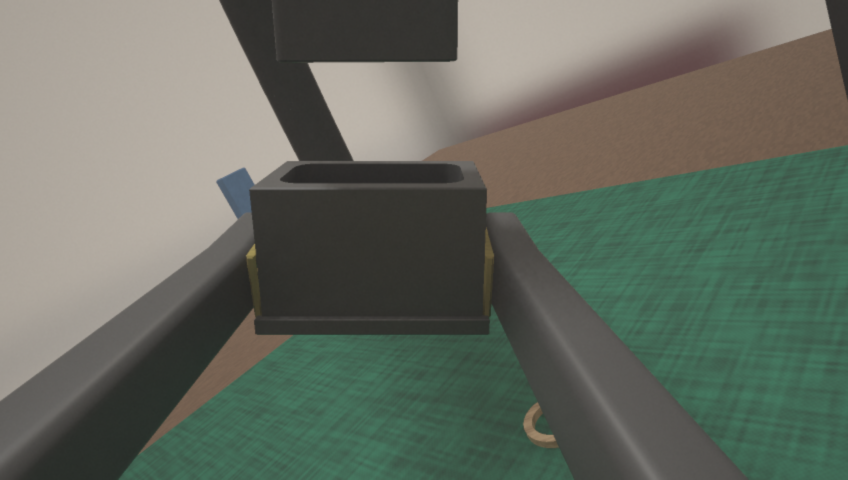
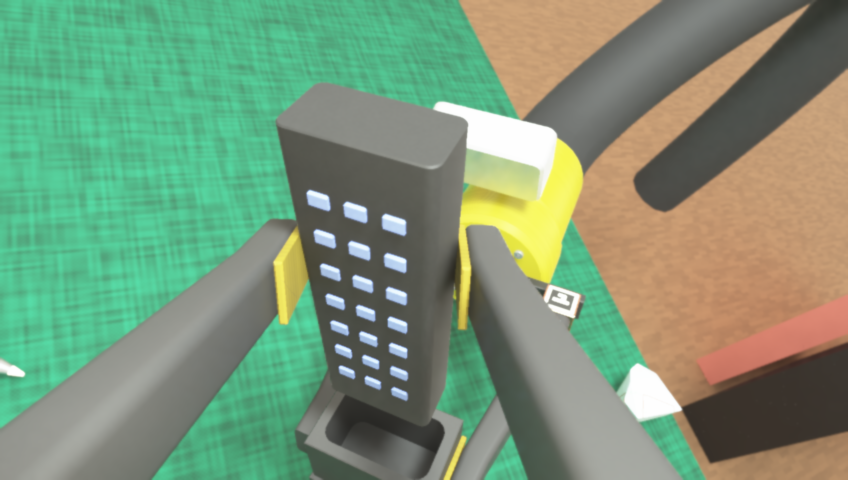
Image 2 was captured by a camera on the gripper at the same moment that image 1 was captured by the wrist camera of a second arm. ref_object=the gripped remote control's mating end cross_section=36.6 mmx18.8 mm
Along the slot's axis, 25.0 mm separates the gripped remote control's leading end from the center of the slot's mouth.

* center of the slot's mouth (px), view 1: (374, 172)
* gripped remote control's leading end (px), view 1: (370, 61)
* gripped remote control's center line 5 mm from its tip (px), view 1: (369, 37)
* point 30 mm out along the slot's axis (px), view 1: (370, 38)
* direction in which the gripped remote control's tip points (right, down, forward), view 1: [0.01, 0.95, 0.30]
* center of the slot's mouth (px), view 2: (385, 430)
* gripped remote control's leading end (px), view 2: (388, 384)
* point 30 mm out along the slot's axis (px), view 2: (381, 389)
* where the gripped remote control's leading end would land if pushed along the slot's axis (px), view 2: (390, 418)
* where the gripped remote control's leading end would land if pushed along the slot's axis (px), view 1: (373, 176)
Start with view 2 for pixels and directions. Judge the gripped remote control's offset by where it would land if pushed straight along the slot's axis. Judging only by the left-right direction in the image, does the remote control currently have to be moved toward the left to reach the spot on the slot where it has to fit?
Yes
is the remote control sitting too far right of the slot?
yes
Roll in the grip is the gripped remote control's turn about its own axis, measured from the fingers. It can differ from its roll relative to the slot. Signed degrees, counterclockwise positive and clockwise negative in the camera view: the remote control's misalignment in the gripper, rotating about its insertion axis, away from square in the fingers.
-22°
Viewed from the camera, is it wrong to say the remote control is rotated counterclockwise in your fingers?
Yes
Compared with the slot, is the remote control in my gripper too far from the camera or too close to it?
It's too far from the camera.
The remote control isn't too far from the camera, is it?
Yes, it is.
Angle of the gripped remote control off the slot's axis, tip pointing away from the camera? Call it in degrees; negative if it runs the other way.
1
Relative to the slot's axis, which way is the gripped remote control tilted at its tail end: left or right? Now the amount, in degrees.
0°
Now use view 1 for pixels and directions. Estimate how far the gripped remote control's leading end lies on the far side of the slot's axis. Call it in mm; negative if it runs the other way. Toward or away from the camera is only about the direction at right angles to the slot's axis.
-5
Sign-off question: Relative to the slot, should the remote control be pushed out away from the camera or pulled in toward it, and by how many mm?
Out away from the camera, 5 mm
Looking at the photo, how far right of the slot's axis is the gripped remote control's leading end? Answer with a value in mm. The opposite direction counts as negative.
0
